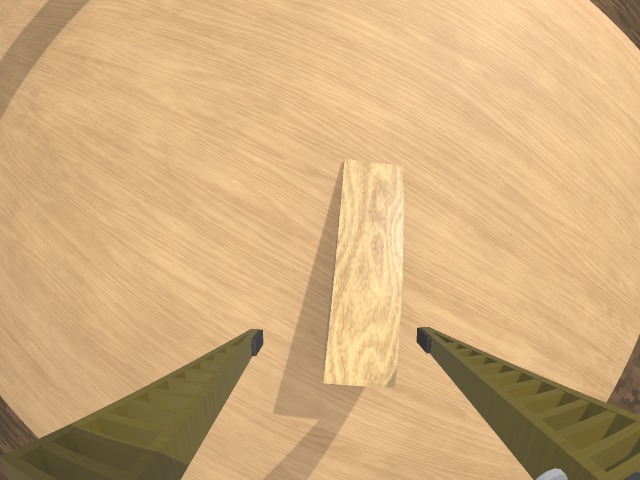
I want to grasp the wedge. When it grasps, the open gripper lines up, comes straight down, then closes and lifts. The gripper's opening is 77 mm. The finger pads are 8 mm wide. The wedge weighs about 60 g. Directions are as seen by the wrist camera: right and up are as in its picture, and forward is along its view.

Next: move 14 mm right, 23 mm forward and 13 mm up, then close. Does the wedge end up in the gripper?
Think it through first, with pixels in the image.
Open fingertips: (293, 302) and (427, 299)
Their height above the table: 11 mm
Way in: clear.
The fingers overlap it by 23 mm from their tips.
Width at the pads: 35 mm
Once gripped, the pads press on it about 5° from head-on.
Weight: about 60 g
Center of mass: (363, 293), 6 mm horizontally from the middle of where it's gripped
The pads can hold that.
Answer: Yes

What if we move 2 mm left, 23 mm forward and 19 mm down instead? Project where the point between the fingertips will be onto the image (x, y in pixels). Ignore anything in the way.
(335, 355)

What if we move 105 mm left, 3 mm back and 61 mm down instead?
(159, 425)

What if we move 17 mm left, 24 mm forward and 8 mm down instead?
(307, 338)
